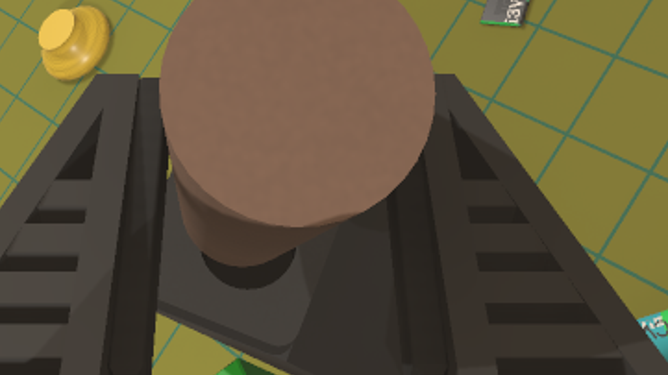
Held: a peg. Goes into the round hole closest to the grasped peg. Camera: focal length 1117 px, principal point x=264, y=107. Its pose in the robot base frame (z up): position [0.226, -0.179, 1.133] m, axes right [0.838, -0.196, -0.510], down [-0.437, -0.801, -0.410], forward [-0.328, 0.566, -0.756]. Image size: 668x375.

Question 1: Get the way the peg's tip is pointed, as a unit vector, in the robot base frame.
[-0.45, 0.43, -0.78]
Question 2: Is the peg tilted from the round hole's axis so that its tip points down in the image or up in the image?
Up
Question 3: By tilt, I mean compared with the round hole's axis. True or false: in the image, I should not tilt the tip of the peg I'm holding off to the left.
True
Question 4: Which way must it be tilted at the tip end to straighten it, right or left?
right
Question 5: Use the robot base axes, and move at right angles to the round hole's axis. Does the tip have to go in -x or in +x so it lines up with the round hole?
+x
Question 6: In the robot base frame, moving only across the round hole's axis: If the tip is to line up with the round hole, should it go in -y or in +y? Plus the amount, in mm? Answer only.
3.3 mm +y
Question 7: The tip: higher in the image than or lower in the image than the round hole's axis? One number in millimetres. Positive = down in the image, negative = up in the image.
3.6
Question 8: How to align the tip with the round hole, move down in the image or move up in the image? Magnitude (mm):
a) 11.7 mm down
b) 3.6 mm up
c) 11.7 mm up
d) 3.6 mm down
b
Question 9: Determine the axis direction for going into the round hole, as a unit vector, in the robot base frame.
[-0.43, 0.34, -0.83]
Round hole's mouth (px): x=248, y=240
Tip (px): x=242, y=204
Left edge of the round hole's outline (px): x=199, y=240
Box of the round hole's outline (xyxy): [199, 192, 296, 289]
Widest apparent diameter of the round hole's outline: 97 px
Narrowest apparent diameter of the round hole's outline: 96 px
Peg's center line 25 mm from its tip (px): x=250, y=187
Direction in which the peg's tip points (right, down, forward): [-0.06, 0.17, 0.98]
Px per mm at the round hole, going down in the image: 5.0
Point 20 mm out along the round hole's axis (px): x=247, y=225
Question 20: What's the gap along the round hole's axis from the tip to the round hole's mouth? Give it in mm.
Unclear when looking along the axis: about 47 to 70 mm. A look from the side would settle it.
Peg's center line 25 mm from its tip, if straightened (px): x=240, y=169
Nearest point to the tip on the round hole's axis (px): x=245, y=180
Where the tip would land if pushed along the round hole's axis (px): x=246, y=258
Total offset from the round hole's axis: 3.6 mm
